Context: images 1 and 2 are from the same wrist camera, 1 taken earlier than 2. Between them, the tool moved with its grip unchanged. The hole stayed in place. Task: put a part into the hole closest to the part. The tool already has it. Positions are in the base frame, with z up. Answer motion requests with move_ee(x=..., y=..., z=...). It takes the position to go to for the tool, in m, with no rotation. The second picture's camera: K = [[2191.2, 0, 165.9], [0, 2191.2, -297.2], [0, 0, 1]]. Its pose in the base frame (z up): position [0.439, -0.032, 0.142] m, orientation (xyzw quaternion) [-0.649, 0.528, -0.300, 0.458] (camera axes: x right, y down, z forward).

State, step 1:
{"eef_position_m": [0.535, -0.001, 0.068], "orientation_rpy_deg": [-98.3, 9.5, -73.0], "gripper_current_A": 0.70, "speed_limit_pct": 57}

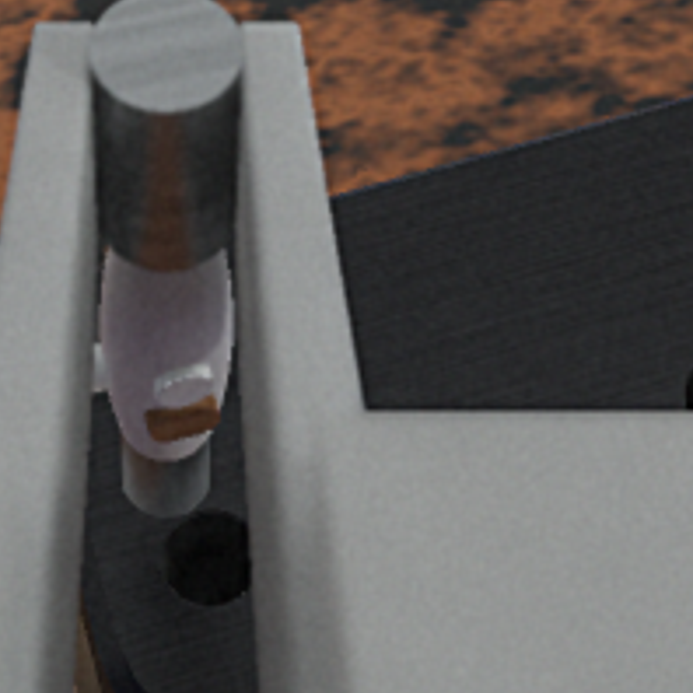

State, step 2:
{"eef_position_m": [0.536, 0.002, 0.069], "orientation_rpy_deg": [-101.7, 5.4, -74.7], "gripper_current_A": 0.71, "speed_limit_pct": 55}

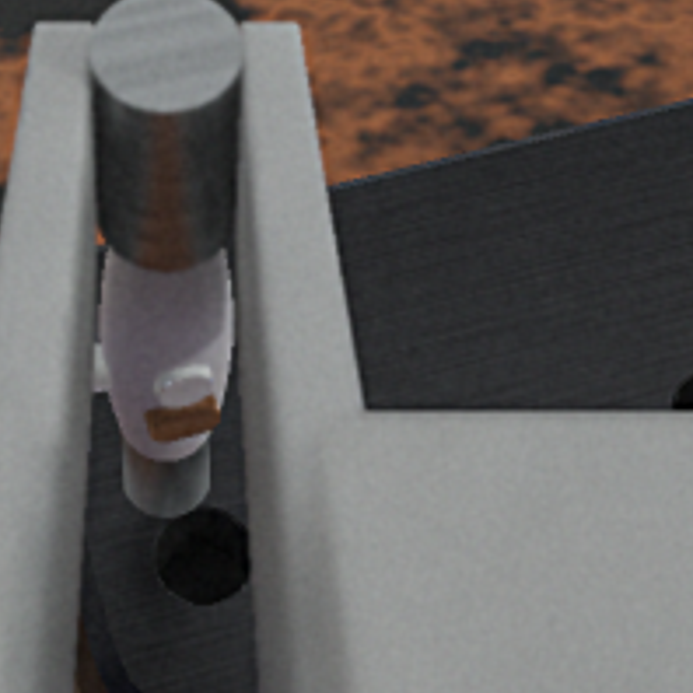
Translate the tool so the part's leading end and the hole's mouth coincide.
move_ee(x=0.536, y=0.000, z=0.062)
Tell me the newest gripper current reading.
0.71 A
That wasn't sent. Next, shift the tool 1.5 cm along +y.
move_ee(x=0.536, y=0.017, z=0.069)
